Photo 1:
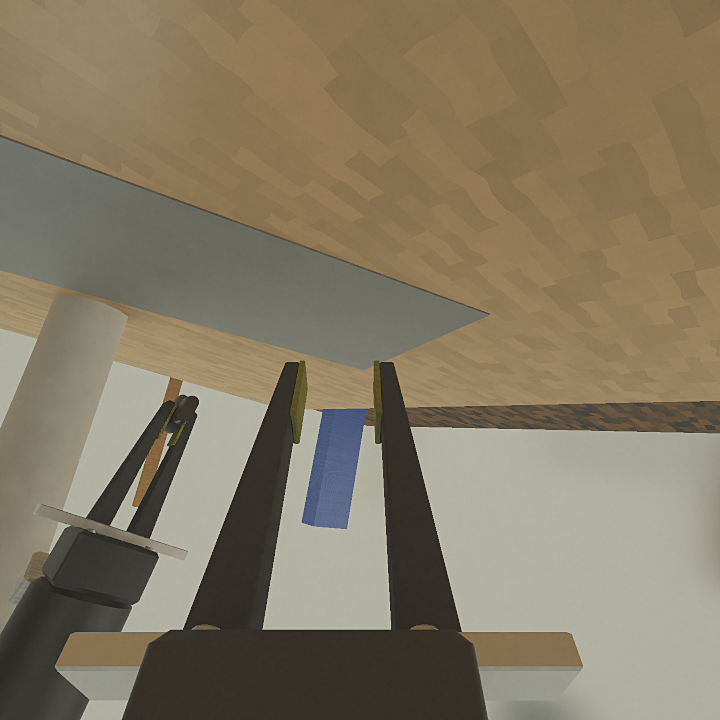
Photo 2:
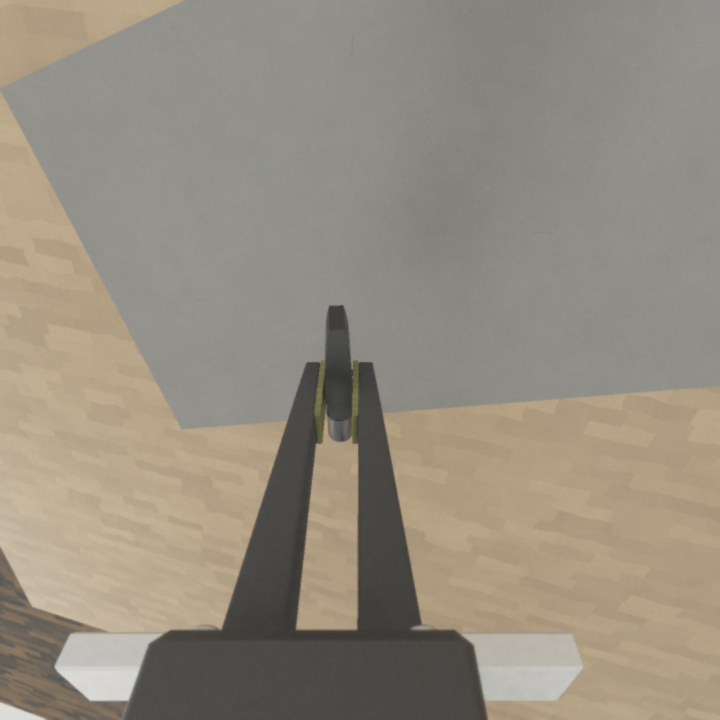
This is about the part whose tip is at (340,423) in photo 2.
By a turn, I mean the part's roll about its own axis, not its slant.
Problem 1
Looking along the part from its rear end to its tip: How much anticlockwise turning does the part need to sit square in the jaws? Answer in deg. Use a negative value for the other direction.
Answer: -3
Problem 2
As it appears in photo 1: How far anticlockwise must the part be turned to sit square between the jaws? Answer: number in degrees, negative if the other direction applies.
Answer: 3
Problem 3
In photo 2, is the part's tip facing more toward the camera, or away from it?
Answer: Away
